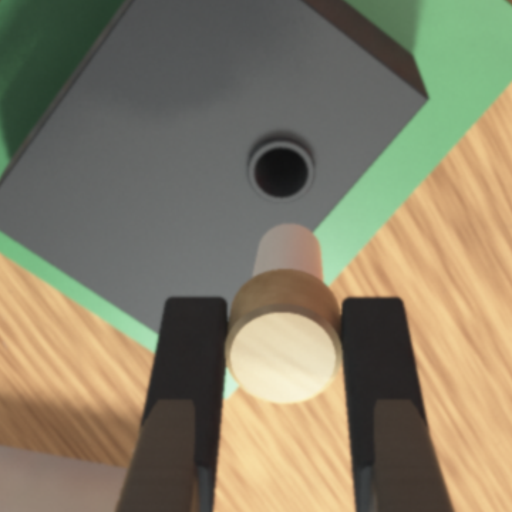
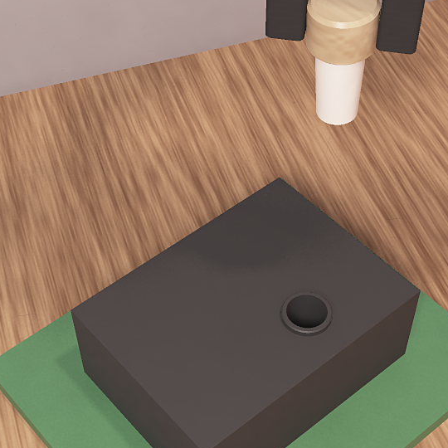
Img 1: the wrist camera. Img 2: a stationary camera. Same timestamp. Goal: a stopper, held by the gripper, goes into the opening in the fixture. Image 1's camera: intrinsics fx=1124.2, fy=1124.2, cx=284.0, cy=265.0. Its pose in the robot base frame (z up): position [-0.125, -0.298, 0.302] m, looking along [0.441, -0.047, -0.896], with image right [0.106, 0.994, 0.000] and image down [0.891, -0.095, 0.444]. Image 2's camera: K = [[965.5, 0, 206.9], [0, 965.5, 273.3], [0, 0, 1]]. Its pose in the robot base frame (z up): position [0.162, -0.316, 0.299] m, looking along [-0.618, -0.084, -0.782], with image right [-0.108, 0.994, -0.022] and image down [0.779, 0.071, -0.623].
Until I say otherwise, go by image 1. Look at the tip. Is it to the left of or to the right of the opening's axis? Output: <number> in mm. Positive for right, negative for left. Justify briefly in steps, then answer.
Tip at [289, 252], opening at [281, 172]
Gap along the axis ≈ 73.7 mm
Pushed straight in, it lands at [288, 117]
Its miss has a component of 7.3 px right
Scale that way ≈ 4.17 px/mm
Offset = 7.3 / 4.17 = 1.8 mm
Answer: 1.8

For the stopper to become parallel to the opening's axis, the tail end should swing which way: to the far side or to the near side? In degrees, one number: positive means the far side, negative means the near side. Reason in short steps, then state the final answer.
Tip at [289, 252]
30 mm back along its center line: [284, 339]
If it were straight, that would be at [290, 336]
The difference has a component of 3.5 px to the far side
At about 5.61 px/mm, that's 3.5 / 5.61 = 0.6 mm
Its tail end leans asin(0.6 / 30) = 1° that way, so its tip points to the near side
Answer: -1

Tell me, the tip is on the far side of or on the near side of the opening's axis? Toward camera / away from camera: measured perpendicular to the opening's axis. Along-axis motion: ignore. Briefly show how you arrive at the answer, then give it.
Image 1: tip at [289, 252], opening at [281, 172]
Image 2: tip at [336, 110], opening at [306, 311]
Let g be the gap along the axis, d the offset away from image 1's camera, and s the offset to the right in image 1
s ≈ 1.7 mm
In image 1 it looks 14.1 mm out along the axis: 0.37 g + 0.93 d - 0.01 s = 14.1
In image 2 it looks 55.0 mm out along the axis: 0.6 g - 0.8 d - 0.06 s = 55.0
Solving: g = 73.2 mm, d = -14.0 mm
Answer: near side
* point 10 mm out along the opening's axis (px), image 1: [281, 188]
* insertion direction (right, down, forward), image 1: [0.00, -0.44, 0.90]
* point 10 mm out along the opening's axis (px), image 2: [308, 292]
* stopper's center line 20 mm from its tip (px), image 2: [340, 52]
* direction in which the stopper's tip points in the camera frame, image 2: [0.06, 0.61, 0.79]
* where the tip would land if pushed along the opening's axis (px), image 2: [318, 278]
